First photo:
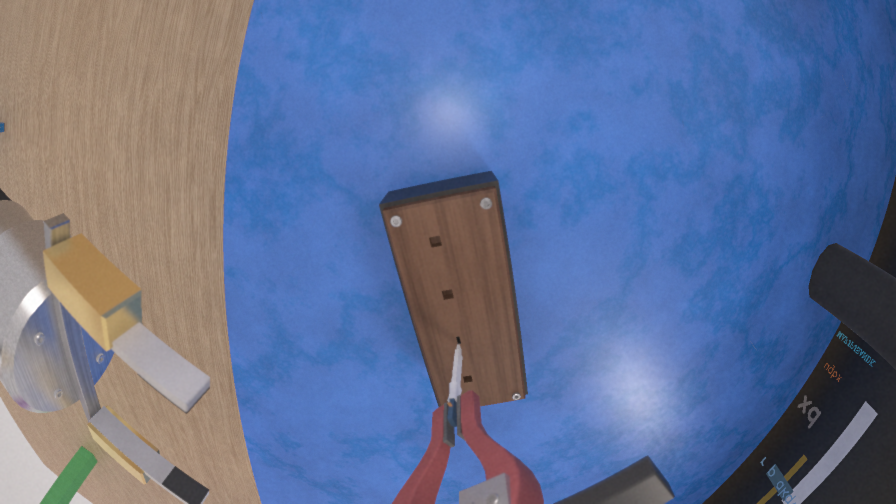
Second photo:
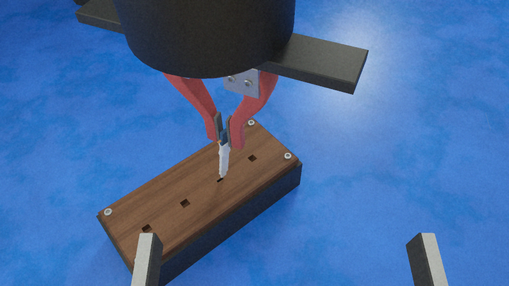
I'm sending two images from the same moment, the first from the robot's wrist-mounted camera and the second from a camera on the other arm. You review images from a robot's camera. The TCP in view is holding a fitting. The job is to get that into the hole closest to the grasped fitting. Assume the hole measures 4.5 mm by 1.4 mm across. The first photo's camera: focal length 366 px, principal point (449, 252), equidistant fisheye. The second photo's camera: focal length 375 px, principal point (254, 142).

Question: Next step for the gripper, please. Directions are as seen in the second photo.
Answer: Swing the fitting's back end 6° to the left and 3° further from the camera, pivoting on its tip. Twist it 7° clockwise, as seen from its back end. Shift the fitting 3 mm to the left and 1 mm nearer to the camera. Then guide it straight in.
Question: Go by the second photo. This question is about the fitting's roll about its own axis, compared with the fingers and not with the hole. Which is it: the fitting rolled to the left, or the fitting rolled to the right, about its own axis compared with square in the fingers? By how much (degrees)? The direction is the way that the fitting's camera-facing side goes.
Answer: Hard to tell from this view: probably between 41° left and 6° left. A closer look or another angle would help.
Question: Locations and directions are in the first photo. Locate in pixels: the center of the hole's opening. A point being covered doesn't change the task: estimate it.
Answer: (458, 340)
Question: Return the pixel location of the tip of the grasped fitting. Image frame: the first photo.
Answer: (459, 347)
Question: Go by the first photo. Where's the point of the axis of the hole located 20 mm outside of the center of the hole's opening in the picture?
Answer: (459, 364)
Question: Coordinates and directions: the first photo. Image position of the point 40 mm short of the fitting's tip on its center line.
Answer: (453, 406)
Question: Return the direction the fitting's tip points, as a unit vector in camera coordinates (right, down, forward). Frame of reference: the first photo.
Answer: [0.08, -0.45, 0.89]
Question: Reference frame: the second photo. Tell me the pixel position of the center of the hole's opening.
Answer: (220, 179)
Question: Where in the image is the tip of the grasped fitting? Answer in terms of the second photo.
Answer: (223, 175)
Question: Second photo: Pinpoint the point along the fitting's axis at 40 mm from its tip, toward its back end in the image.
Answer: (225, 139)
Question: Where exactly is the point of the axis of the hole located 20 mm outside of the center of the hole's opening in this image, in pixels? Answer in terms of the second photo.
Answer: (217, 162)
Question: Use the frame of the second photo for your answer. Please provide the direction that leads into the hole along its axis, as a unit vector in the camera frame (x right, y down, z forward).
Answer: [0.02, 0.62, 0.78]
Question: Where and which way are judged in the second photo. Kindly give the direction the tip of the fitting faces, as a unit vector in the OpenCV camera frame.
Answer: [-0.09, 0.60, 0.80]
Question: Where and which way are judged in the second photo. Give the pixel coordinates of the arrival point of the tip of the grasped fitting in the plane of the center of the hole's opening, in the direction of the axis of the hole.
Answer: (223, 177)
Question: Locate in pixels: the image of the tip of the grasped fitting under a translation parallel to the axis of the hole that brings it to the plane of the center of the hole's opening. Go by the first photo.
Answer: (459, 344)
